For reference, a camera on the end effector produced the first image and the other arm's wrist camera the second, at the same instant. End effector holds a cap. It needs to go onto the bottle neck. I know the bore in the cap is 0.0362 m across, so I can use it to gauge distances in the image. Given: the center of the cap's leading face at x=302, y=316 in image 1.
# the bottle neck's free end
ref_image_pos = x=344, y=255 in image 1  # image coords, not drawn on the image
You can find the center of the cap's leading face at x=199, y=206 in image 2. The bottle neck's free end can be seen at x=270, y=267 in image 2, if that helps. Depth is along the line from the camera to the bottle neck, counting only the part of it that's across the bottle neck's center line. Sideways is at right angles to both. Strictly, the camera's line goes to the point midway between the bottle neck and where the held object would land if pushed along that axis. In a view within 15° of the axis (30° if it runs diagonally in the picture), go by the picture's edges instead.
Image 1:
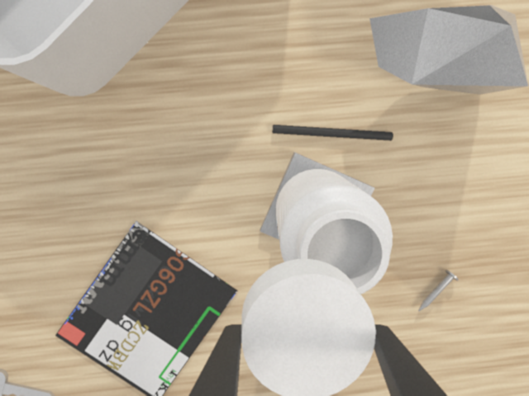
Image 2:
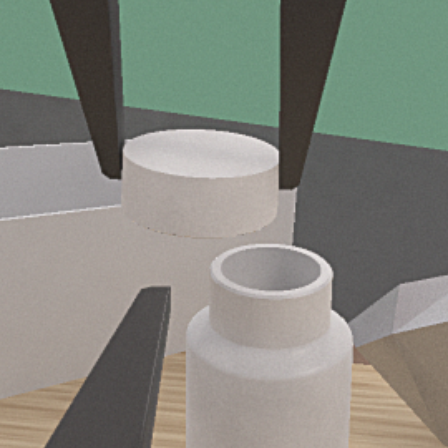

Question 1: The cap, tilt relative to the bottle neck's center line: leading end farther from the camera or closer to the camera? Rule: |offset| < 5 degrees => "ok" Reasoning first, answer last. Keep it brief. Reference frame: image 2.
If it were straight, the cap would be seen about 69° from end-on
It's seen about 69° from end-on
Its back end leans 69 - 69 = 0°
Answer: ok
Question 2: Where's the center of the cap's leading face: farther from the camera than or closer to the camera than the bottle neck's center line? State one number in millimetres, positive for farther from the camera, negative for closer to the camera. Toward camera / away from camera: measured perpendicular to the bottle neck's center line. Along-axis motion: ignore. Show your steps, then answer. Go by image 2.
Image 2: leading end at x=199, y=206, bottle neck at x=270, y=267
Image 1: leading end at x=302, y=316, bottle neck at x=344, y=255
Let g be the gap along the axis, d the offset away from image 2's camera, and s the offset to the right in image 2
s ≈ -19.3 mm
In image 2 it looks 14.6 mm out along the axis: 0.91 g + 0.42 d + 0.02 s = 14.6
In image 1 it looks 10.3 mm out along the axis: 0.33 g - 0.86 d + 0.38 s = 10.3
Solving: g = 22.0 mm, d = -12.1 mm
Answer: -12.1
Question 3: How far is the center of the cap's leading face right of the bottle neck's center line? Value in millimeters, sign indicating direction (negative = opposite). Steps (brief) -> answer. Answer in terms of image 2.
Leading end at x=199, y=206, bottle neck at x=270, y=267
Gap along the axis ≈ 22.1 mm
Pushed straight on, it lands at x=199, y=286
Its miss has a component of 71.5 px left
Scale that way ≈ 3.7 px/mm
Offset = 71.5 / 3.7 = 19.3 mm
Answer: -19.3
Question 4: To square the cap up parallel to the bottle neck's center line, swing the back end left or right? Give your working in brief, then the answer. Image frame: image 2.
Leading end at x=199, y=206
10 mm back along its center line: x=201, y=169
If it were straight, that would be at x=199, y=169
The difference has a component of 1.9 px right
At about 3.92 px/mm, that's 1.9 / 3.92 = 0.5 mm
Its back end leans asin(0.5 / 10) = 3° that way, so its leading end points left
Answer: left
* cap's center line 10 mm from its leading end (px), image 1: x=306, y=330
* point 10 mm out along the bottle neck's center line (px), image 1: x=349, y=263
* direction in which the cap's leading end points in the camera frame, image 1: [-0.05, -0.16, 0.99]
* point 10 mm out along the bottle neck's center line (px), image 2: x=271, y=233
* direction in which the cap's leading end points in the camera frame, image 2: [-0.07, 0.98, 0.19]
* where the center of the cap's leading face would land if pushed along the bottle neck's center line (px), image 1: x=297, y=292
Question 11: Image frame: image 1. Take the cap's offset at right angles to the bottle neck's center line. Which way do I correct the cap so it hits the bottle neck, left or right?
right
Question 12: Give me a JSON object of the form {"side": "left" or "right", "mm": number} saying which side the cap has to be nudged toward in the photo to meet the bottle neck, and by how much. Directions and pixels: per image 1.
{"side": "right", "mm": 21.5}
